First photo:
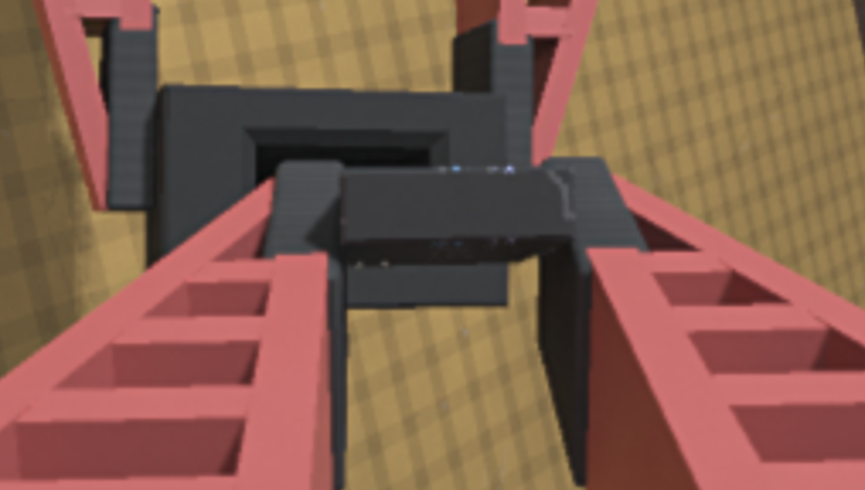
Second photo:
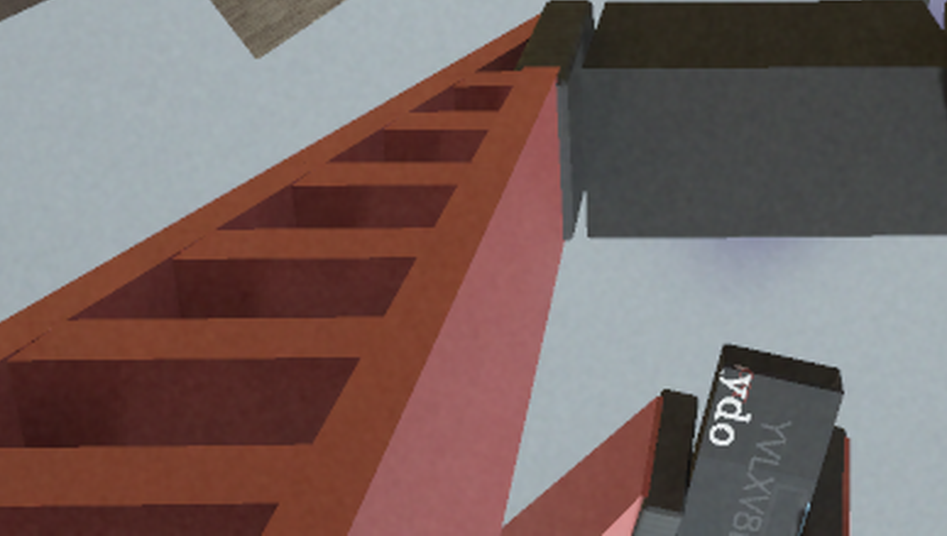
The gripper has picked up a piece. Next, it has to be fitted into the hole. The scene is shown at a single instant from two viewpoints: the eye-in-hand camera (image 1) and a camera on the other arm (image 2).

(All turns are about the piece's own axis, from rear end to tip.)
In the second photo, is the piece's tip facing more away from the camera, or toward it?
toward
